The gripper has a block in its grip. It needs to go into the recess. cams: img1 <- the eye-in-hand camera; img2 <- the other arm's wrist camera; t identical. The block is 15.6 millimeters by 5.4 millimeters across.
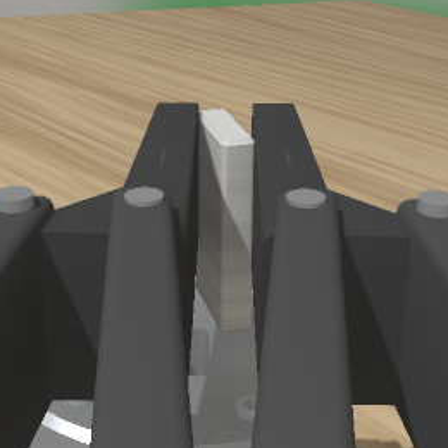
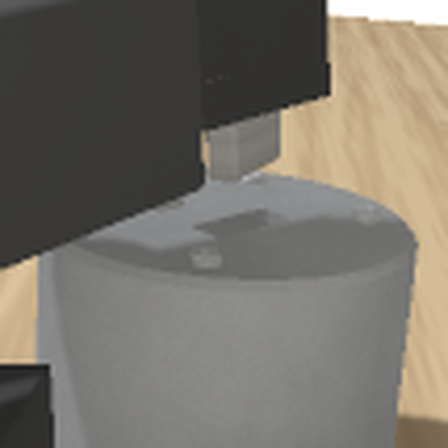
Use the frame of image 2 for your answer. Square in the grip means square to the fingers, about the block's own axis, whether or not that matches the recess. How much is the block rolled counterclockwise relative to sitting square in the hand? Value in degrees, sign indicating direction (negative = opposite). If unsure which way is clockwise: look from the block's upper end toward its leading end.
16.7
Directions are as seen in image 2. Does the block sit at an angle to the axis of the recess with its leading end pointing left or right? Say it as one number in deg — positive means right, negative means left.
6.1
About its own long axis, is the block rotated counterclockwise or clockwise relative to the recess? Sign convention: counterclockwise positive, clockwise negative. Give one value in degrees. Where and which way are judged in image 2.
16.7
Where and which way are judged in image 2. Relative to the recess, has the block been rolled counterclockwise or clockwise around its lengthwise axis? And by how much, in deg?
16.7° counterclockwise
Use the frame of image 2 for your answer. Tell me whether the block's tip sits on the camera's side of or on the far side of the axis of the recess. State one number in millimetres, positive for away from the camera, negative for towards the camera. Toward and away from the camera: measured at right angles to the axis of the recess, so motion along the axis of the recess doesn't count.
-7.4
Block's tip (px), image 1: [223, 310]
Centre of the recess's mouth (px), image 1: [189, 350]
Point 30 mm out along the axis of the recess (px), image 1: [204, 187]
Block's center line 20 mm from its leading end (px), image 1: [224, 199]
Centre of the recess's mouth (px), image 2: [242, 222]
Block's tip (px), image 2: [245, 169]
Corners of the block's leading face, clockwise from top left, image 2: [212, 180], [255, 157], [276, 159], [235, 182]
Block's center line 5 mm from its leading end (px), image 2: [244, 137]
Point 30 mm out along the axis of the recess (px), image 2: [256, 37]
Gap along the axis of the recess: 10.8 mm
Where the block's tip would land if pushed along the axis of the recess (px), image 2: [240, 237]
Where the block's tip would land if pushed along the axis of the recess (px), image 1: [217, 368]
